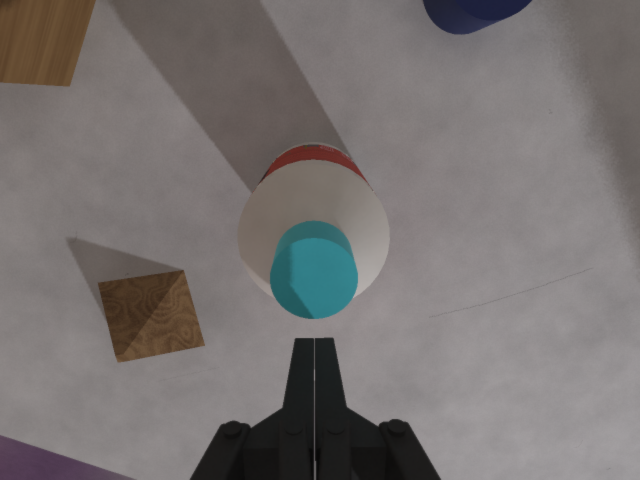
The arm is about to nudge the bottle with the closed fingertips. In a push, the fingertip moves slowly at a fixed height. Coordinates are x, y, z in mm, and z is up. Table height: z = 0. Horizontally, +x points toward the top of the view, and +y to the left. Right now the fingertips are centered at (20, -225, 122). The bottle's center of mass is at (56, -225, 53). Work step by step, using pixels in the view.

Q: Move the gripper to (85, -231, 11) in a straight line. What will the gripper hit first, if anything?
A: Path of the gripper's tip: (314, 363) to (324, 147)
Height above the table: 122 mm to 11 mm
After 19 mm, a finger hits the bottle at (314, 292).
Answer: The bottle
